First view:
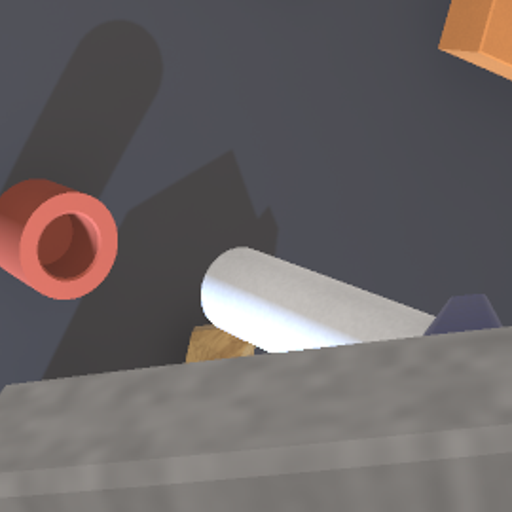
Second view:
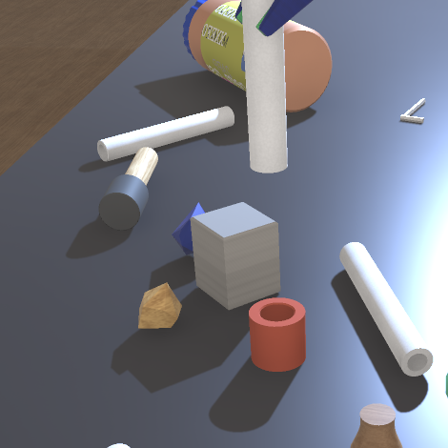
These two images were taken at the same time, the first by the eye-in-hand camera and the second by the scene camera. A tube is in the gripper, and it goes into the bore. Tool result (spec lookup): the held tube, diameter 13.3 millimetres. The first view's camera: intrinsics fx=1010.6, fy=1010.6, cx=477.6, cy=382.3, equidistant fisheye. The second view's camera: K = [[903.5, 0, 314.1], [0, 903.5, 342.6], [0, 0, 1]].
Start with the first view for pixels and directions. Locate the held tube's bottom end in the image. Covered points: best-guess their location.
[237, 289]

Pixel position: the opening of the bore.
[69, 246]

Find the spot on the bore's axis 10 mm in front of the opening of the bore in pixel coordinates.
[88, 256]

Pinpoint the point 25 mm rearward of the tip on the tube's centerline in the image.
[334, 330]

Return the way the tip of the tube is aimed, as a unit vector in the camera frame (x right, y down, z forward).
[-0.71, -0.30, 0.64]

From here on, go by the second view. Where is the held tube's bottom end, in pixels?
[269, 165]

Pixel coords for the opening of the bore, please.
[277, 311]

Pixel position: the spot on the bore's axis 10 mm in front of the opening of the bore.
[276, 289]

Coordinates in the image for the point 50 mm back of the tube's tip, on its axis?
[263, 20]

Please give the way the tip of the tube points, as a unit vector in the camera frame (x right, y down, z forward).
[0.01, 0.84, 0.54]

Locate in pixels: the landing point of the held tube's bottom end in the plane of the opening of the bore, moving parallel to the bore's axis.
[275, 319]

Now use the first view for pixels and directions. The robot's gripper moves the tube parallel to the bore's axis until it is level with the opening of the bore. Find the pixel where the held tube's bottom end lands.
[76, 219]

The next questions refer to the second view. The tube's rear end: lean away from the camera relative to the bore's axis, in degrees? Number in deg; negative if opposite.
0.0

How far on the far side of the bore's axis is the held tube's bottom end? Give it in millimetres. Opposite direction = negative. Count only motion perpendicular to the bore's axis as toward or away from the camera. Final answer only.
-5.6

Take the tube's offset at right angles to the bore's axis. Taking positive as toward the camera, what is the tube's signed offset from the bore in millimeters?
+5.6 mm

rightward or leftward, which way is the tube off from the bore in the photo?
leftward
